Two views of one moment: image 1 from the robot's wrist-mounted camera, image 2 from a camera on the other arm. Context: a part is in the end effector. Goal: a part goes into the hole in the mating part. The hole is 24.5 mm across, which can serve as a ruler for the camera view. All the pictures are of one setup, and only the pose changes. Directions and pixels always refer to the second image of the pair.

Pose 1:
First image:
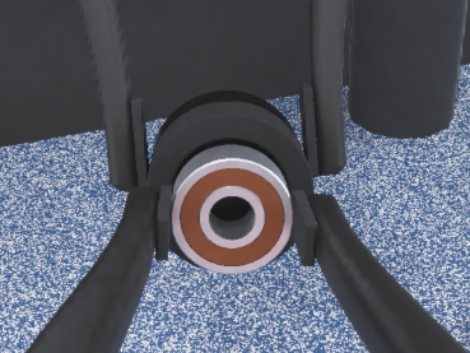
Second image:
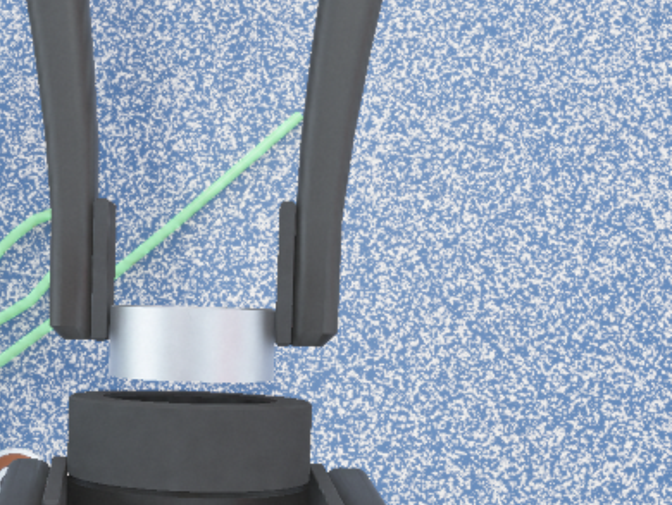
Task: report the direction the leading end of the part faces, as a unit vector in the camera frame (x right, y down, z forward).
[-0.03, 1.00, 0.06]

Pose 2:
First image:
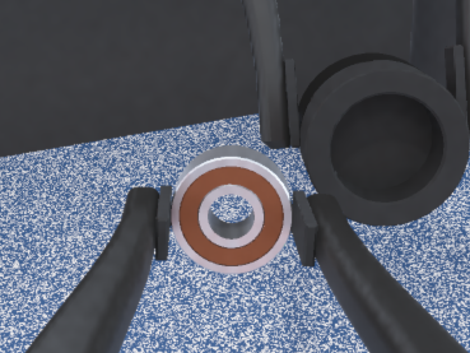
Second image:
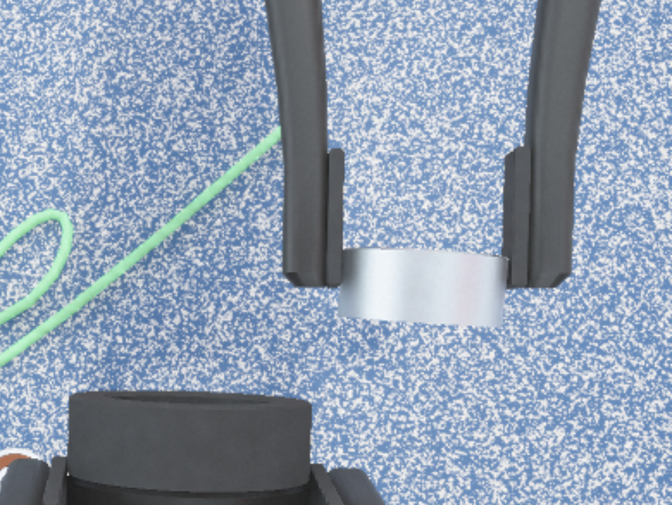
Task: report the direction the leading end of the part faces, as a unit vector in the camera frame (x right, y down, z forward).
[-0.07, 0.99, 0.09]

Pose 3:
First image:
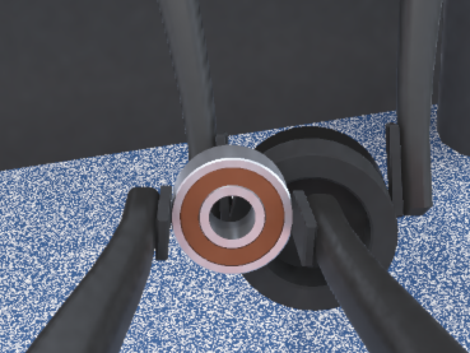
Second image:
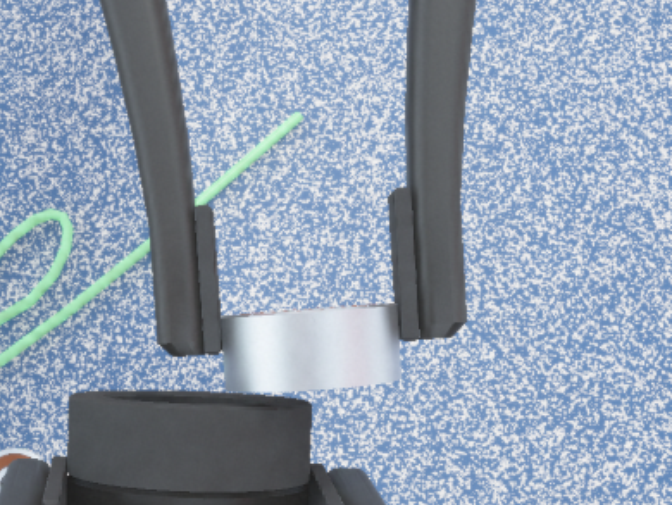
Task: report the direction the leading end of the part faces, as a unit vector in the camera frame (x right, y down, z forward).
[0.08, 0.99, 0.07]

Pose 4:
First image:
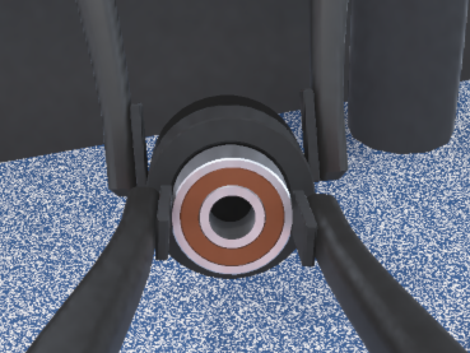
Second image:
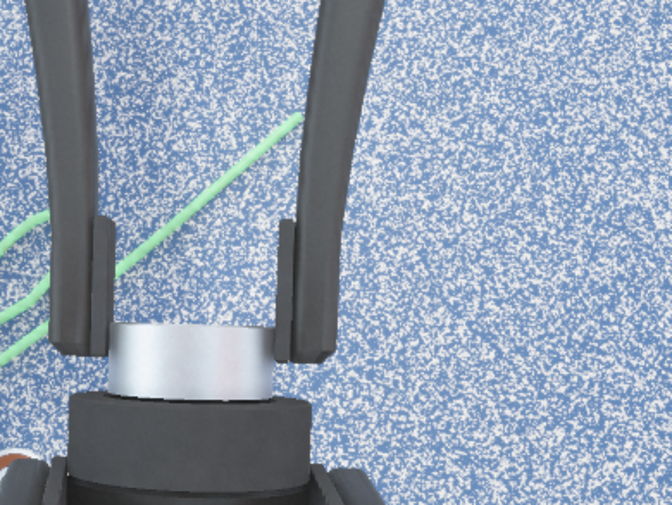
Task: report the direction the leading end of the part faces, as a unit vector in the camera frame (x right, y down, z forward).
[-0.03, 1.00, 0.06]

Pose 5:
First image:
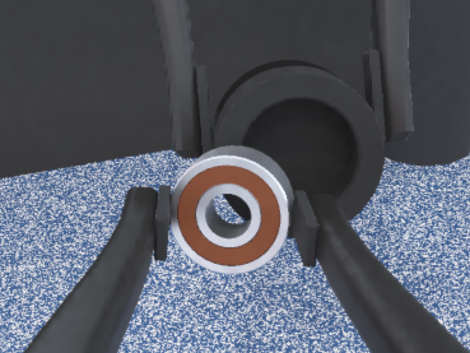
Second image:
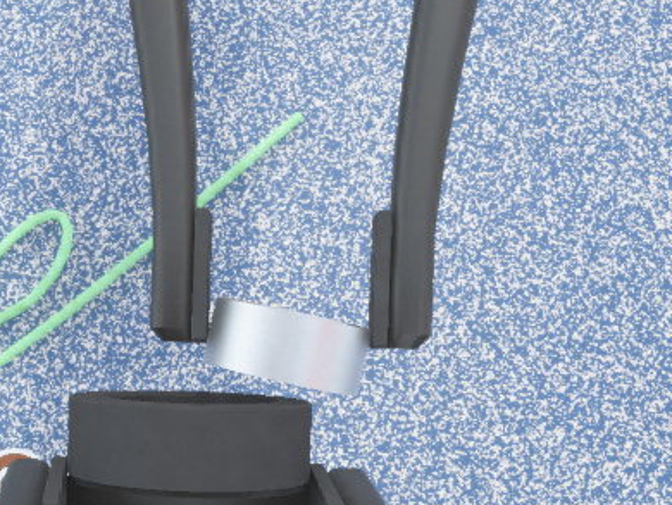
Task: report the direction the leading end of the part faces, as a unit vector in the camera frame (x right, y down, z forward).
[-0.21, 0.97, 0.08]

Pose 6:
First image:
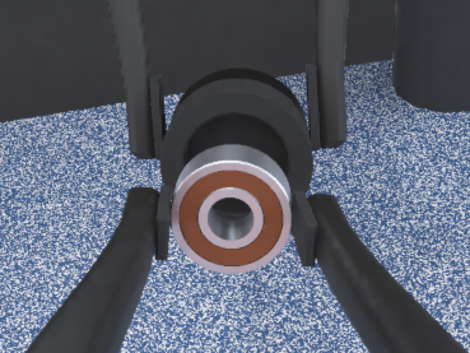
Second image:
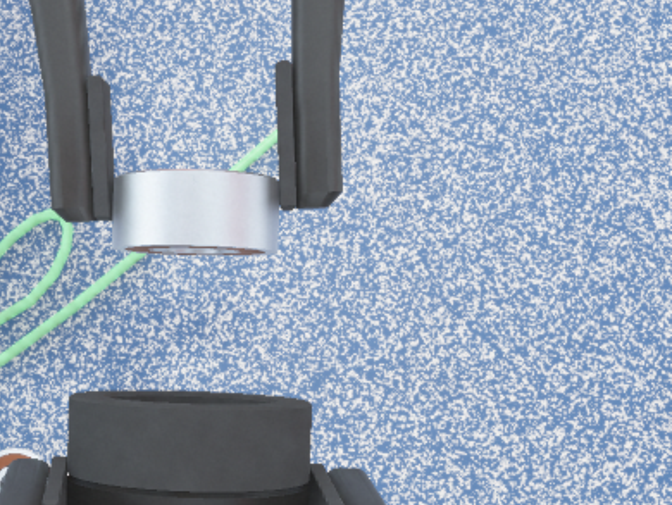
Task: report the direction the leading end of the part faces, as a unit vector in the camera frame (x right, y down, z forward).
[-0.03, 1.00, 0.06]
